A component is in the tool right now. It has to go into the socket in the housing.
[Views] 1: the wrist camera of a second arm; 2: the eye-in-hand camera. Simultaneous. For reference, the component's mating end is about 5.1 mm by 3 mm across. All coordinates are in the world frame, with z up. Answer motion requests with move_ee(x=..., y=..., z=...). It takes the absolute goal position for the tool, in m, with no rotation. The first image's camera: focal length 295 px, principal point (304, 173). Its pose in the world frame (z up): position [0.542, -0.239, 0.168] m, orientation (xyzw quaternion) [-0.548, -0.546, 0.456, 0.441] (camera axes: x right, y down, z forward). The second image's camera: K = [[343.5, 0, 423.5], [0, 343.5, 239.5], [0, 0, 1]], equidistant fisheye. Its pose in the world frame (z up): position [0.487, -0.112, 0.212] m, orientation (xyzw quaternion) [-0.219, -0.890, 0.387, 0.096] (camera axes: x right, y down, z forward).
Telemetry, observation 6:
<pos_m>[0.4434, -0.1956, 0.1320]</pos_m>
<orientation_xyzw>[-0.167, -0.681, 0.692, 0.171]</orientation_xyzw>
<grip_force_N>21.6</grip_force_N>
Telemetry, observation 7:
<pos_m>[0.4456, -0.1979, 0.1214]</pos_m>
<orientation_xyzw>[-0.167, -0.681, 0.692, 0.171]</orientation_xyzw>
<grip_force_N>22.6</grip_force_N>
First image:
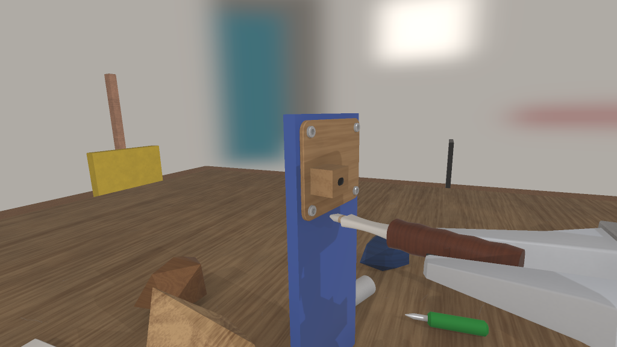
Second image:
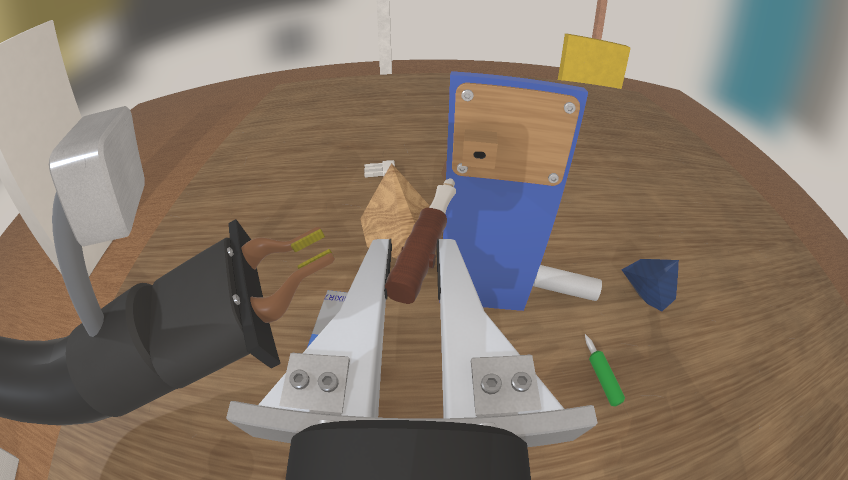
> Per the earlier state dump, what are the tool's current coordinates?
[0.4456, -0.1979, 0.1214]
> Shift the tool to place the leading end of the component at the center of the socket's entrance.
move_ee(x=0.4343, y=-0.1922, z=0.1352)
